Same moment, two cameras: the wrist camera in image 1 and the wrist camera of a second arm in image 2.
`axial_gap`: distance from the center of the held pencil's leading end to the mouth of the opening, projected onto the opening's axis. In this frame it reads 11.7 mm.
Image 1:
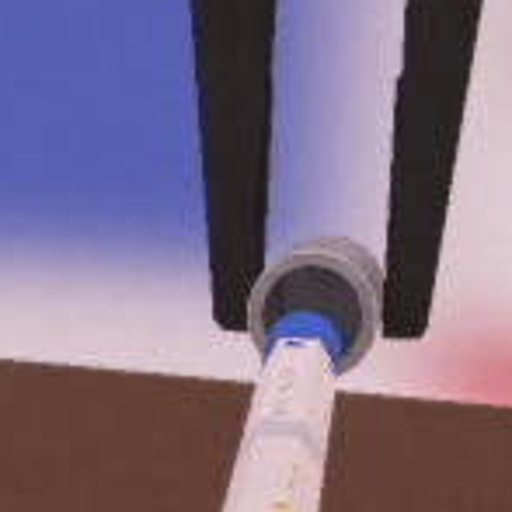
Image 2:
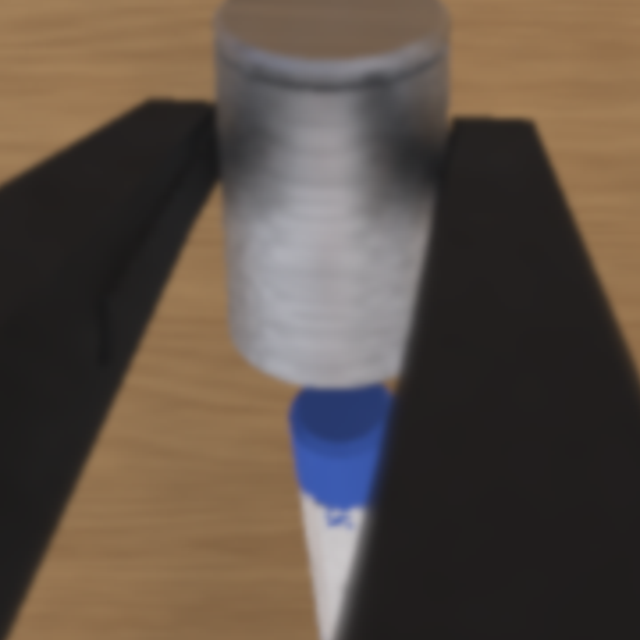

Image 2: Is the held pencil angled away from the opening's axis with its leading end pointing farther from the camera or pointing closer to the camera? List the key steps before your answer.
Leading end at x=341, y=407
20 mm back along its center line: x=354, y=531
If it were straight, that would be at x=343, y=564
The difference has a component of 28.8 px farther from the camera
At about 7.33 px/mm, that's 28.8 / 7.33 = 3.9 mm
Its rear end leans asin(3.9 / 20) = 11° that way, so its leading end points closer to the camera
Answer: Closer
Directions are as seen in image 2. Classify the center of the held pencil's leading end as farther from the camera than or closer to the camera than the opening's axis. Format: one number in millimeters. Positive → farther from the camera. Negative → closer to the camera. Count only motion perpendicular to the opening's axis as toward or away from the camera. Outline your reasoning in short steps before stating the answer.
Leading end at x=341, y=407, opening at x=336, y=321
Gap along the axis ≈ 11.7 mm
Pushed straight in, it lands at x=340, y=305
Its miss has a component of 16.2 px farther from the camera
Scale that way ≈ 6.76 px/mm
Offset = 16.2 / 6.76 = 2.4 mm
Answer: 2.4
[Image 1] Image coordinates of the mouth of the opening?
x=312, y=316
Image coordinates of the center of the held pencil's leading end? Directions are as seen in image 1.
x=304, y=345
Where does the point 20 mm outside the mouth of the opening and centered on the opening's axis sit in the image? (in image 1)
x=298, y=335
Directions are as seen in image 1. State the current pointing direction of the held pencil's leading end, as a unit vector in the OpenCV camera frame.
[0.09, -0.48, 0.87]
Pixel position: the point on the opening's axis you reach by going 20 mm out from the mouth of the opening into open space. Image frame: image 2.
x=338, y=492
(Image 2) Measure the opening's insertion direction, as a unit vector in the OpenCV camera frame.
[0.00, -0.88, -0.47]
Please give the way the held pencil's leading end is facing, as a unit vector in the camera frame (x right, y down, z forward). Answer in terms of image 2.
[-0.05, -0.77, -0.63]
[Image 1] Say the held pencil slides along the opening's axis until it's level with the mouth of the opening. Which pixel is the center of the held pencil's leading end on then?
x=311, y=333
